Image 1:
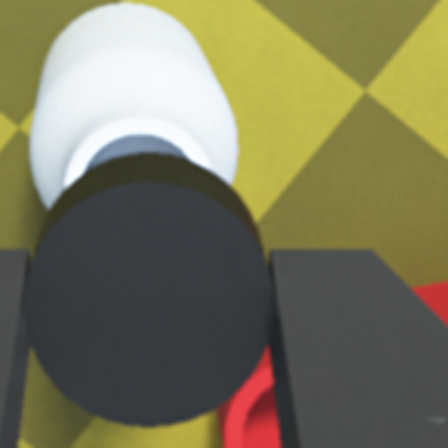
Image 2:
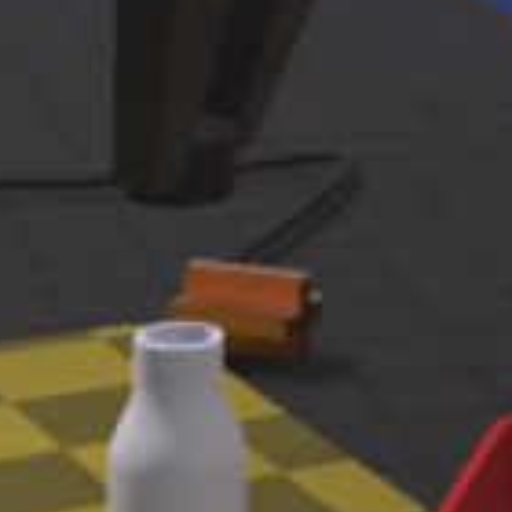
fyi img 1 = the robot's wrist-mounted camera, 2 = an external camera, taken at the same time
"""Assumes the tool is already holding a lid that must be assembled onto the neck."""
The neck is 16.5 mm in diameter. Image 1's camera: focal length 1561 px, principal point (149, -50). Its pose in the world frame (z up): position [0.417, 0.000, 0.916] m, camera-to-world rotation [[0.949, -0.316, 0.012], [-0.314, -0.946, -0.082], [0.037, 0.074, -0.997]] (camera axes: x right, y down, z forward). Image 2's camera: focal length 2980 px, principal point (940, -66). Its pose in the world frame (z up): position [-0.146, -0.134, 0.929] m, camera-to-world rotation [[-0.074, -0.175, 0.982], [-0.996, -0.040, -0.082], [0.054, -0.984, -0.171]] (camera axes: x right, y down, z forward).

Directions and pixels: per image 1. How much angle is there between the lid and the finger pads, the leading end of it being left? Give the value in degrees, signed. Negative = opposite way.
0
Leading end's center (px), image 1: (149, 264)
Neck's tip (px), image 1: (139, 194)
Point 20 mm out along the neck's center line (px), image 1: (146, 242)
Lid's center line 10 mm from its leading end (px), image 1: (149, 297)
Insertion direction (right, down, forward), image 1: [-0.04, -0.07, 1.00]
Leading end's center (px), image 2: (179, 191)
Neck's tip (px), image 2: (179, 334)
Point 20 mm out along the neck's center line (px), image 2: (180, 233)
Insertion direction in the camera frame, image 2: [-0.05, 0.98, 0.17]
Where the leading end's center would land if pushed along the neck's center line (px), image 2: (178, 334)
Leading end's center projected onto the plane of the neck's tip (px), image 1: (139, 192)
